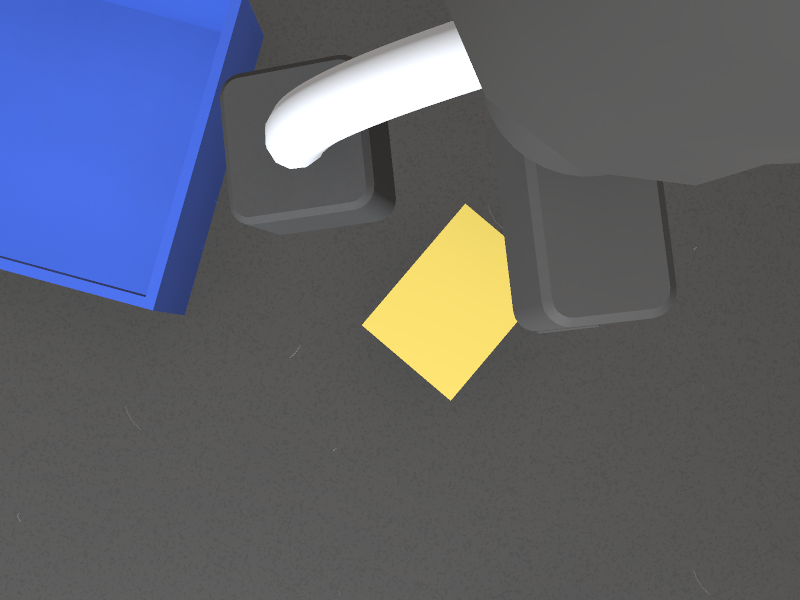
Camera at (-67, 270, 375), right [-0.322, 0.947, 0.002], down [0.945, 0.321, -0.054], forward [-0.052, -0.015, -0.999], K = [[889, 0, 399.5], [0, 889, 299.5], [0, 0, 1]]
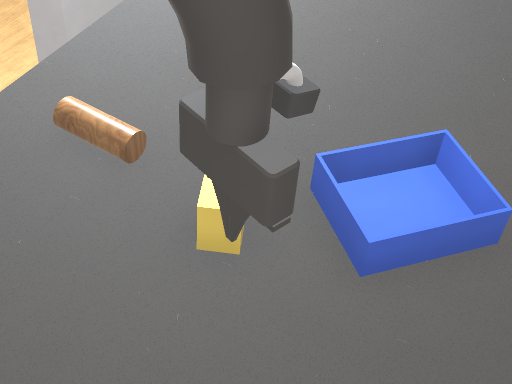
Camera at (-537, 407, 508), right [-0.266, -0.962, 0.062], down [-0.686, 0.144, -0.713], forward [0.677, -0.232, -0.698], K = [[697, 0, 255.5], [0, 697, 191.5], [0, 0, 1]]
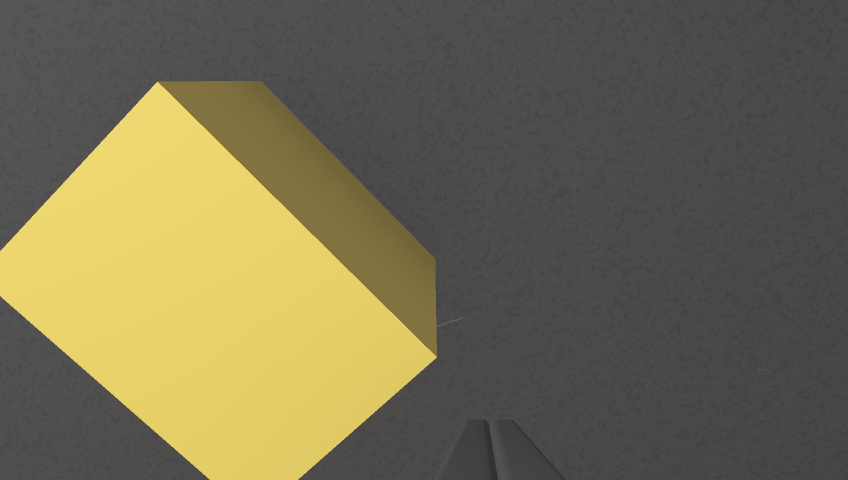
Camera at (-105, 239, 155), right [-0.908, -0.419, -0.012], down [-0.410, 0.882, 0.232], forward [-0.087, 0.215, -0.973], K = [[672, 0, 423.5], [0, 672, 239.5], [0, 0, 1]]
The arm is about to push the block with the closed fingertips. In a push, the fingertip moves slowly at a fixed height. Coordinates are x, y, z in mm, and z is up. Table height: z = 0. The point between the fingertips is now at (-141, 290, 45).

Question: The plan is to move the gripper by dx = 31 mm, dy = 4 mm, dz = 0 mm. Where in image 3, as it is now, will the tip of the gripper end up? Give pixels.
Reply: (323, 386)

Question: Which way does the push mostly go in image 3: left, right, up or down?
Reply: left

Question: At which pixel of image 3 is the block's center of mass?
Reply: (258, 265)

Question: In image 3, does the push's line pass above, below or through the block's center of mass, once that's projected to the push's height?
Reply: Below it

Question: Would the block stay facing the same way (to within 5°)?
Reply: No

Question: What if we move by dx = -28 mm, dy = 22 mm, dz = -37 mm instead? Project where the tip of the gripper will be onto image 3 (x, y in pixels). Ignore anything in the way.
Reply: (539, 473)
